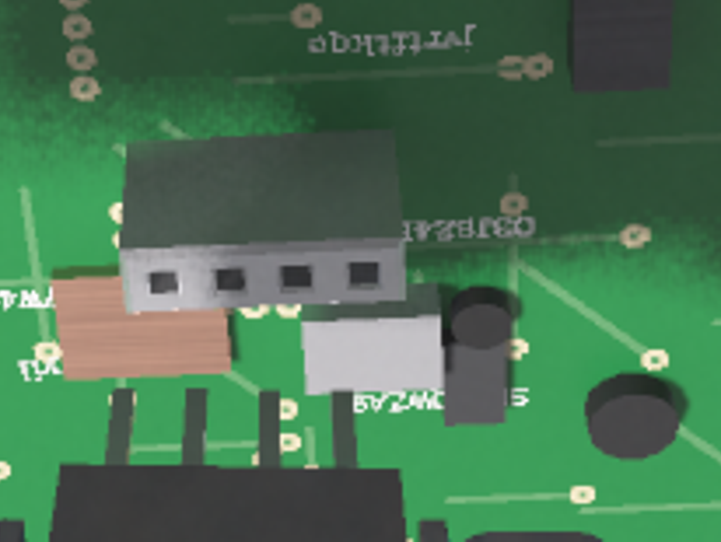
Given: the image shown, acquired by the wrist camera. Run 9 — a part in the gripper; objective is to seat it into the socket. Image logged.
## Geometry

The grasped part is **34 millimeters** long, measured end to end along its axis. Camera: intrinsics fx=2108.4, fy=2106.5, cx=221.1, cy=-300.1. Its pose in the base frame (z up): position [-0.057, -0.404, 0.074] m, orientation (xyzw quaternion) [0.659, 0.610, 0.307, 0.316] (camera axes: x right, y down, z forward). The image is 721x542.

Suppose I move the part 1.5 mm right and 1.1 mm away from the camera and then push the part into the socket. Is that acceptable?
No. Tilt the part's back end 12° away from the camera, pivoting on its tip. Twist it 4° counterclockwise, as seen from its back end. Then make that move, and guide it straight in.
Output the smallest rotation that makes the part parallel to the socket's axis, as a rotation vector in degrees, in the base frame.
[0, 12, 0]
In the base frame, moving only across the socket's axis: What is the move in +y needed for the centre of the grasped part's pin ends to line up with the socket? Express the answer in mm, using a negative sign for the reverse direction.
+1.5
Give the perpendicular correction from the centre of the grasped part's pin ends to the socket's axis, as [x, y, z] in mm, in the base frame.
[1.1, 1.5, 0.5]
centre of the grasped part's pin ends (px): (233, 398)
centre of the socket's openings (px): (263, 280)
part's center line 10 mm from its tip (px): (229, 532)
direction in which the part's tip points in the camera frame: [0.02, -0.27, 0.96]
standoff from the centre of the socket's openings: 9.2 mm
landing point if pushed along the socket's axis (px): (234, 264)
